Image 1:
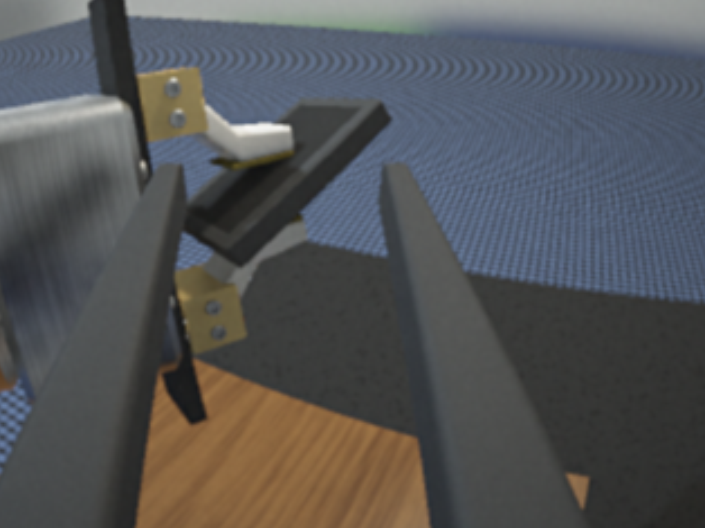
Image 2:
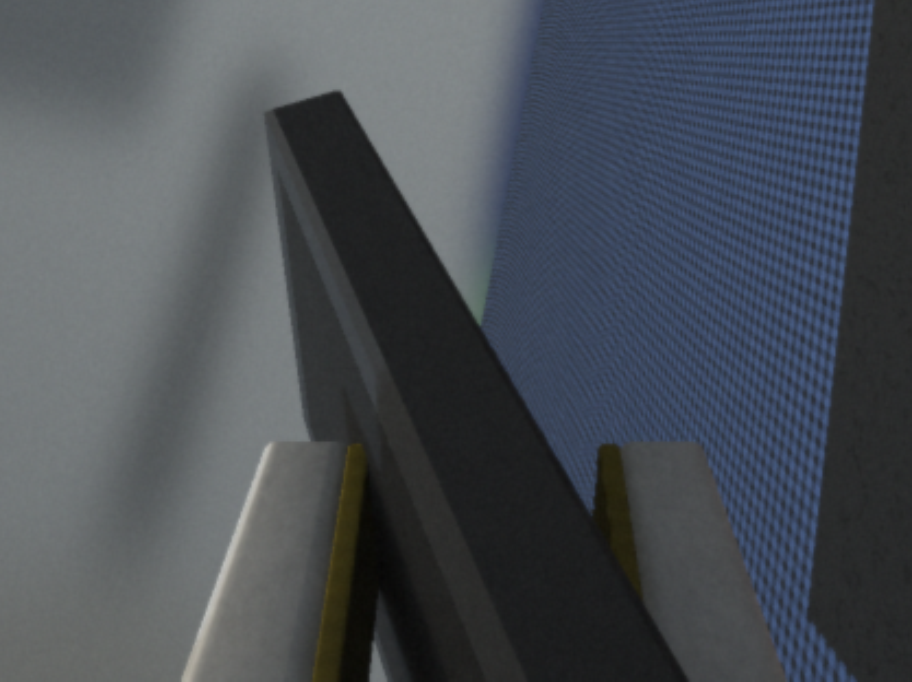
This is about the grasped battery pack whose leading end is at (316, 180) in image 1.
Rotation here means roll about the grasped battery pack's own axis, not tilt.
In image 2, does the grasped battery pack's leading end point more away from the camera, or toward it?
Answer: toward
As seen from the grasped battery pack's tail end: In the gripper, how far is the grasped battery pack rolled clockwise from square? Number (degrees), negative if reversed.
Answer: 28
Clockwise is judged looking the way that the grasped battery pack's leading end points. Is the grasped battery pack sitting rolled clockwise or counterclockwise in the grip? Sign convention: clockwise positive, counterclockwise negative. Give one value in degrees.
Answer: 28
